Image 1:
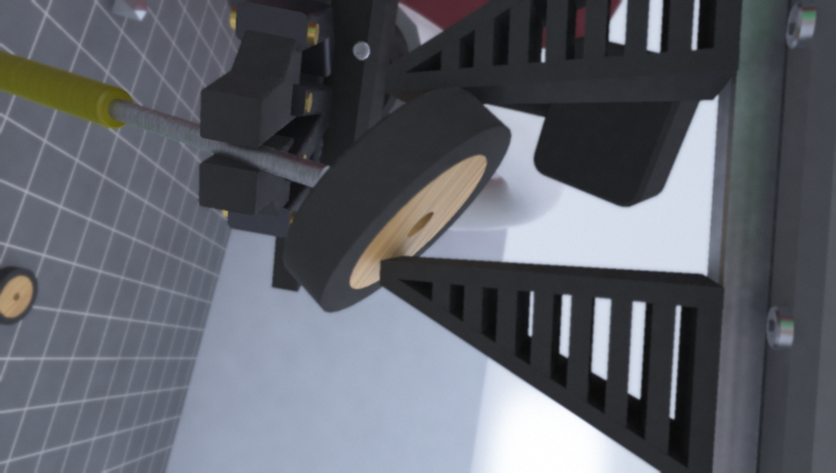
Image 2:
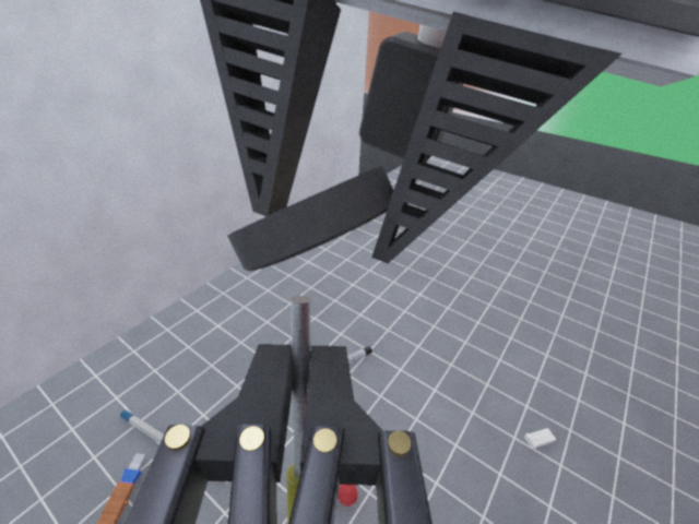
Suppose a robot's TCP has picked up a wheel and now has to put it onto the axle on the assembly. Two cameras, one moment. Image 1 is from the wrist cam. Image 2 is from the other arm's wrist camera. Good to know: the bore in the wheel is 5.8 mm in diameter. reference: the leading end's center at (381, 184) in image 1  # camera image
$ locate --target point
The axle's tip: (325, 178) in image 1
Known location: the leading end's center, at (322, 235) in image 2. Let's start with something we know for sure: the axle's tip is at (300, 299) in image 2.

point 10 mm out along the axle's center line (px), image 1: (372, 193)
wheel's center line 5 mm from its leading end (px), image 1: (401, 205)
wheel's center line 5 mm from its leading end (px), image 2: (313, 217)
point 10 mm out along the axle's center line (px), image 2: (300, 260)
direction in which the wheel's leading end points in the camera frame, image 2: [0.41, 0.90, 0.16]
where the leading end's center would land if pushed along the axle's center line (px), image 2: (321, 290)
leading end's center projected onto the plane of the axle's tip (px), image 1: (307, 160)

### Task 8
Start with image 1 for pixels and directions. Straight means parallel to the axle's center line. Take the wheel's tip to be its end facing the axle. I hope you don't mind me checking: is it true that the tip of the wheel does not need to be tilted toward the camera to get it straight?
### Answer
Yes

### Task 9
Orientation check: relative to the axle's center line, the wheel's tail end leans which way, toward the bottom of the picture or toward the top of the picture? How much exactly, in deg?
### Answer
down, 26°

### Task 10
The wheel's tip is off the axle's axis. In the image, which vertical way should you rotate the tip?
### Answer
Down

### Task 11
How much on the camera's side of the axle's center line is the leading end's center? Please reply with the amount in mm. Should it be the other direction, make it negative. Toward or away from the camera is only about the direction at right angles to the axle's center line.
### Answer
7.6
